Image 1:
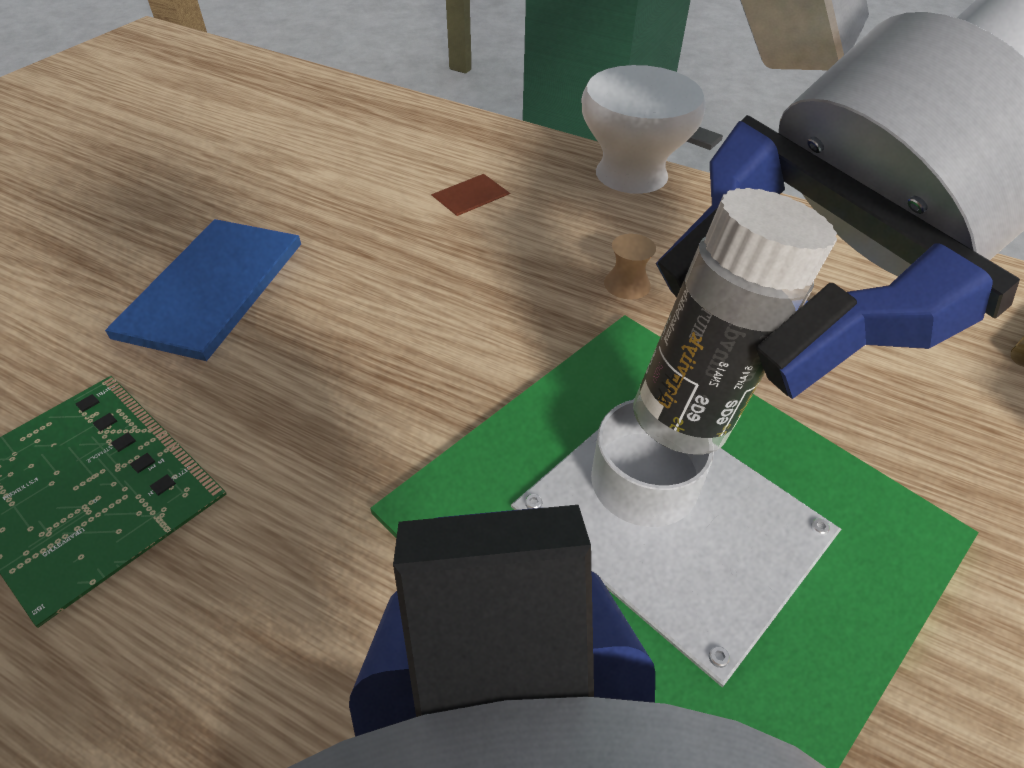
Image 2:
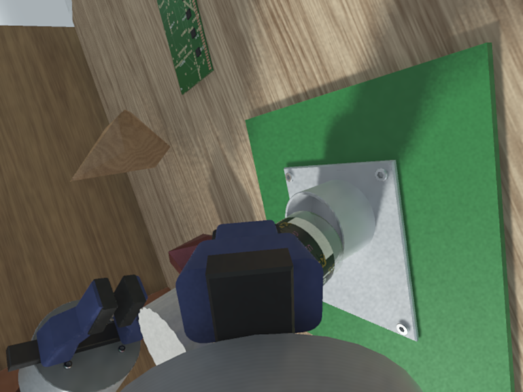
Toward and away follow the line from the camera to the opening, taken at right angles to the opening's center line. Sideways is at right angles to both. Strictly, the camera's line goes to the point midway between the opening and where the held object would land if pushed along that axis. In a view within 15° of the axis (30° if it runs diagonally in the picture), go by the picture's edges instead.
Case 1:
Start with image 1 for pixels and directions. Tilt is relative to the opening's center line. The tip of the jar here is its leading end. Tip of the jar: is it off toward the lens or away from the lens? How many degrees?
Toward the lens, 9°
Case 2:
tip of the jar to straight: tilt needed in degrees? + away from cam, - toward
+9°
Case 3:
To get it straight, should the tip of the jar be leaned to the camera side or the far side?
Lean it 9° to the far side.
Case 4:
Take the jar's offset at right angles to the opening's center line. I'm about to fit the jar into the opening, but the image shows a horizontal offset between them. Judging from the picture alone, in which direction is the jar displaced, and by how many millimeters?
Right, 5.3 mm.
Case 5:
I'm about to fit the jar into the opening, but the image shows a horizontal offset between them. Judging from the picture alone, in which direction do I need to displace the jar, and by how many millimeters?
Left, 5.3 mm.
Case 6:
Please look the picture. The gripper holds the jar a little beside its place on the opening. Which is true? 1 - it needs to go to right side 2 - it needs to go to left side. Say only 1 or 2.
2
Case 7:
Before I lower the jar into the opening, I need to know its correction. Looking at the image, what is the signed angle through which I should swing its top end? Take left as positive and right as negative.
7°
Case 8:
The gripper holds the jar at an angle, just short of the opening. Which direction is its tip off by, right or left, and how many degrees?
Left, 7 degrees
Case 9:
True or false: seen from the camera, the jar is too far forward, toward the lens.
False
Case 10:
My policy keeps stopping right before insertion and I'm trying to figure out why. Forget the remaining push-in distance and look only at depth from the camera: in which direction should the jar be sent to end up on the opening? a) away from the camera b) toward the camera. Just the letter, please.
b
